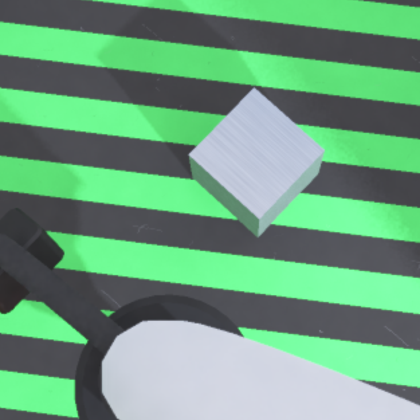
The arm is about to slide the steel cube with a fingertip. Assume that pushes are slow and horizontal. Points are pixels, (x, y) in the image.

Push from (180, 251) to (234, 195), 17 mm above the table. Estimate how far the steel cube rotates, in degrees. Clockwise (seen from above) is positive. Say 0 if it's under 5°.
0
